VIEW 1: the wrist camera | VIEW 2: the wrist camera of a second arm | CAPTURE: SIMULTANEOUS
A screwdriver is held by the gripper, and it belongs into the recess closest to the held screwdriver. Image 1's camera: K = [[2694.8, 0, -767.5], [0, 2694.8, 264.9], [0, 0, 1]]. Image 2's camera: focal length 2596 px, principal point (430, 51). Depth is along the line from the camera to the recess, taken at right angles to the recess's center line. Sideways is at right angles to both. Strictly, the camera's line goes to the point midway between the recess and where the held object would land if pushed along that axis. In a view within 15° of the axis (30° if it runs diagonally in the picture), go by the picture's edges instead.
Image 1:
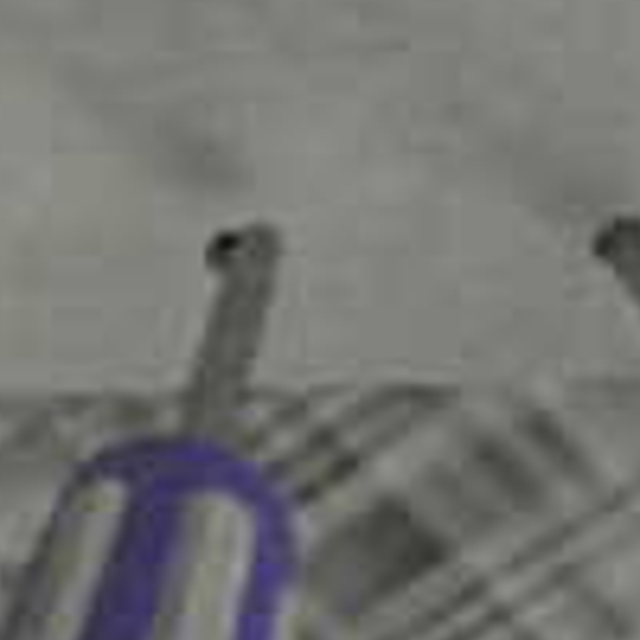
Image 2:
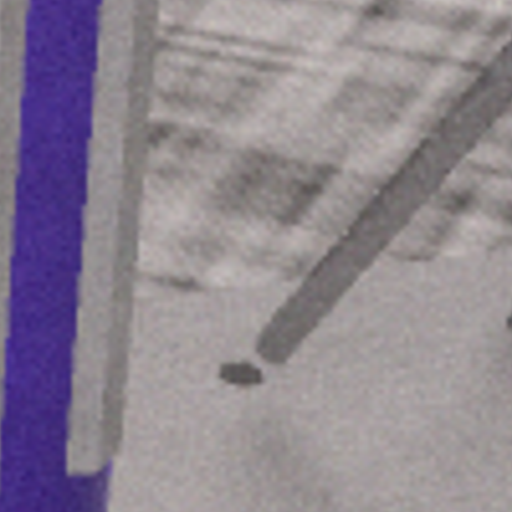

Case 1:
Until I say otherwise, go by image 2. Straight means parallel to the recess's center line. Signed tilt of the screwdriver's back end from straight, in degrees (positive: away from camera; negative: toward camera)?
-4°
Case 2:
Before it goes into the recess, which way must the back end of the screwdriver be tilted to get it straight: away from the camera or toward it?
The back end must be tilted 4° away from the camera.
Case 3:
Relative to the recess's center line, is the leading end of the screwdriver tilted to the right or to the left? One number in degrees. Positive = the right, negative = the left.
-29
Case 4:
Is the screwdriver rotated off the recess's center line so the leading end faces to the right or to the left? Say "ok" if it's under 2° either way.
Left
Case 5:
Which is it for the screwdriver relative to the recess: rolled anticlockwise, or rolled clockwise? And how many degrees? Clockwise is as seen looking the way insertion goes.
Unclear from this view: somewhere between 29° clockwise and 5° anticlockwise. A closer look or another angle would help.
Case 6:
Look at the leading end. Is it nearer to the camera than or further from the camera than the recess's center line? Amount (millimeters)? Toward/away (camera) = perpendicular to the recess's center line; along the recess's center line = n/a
Nearer, 3.2 mm
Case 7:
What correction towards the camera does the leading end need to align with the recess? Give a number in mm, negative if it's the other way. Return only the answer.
-3.2
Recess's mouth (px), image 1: (231, 251)
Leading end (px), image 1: (259, 242)
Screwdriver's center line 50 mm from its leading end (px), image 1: (174, 532)
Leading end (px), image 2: (266, 353)
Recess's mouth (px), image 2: (242, 373)
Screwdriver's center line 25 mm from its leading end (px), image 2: (461, 127)
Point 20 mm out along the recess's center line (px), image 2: (266, 147)
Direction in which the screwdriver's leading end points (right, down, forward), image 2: [-0.59, 0.71, 0.39]
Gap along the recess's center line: 4.0 mm
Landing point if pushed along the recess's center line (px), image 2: (262, 397)
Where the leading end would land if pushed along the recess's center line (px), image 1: (241, 208)
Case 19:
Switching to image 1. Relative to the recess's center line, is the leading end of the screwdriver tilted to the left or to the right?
Right
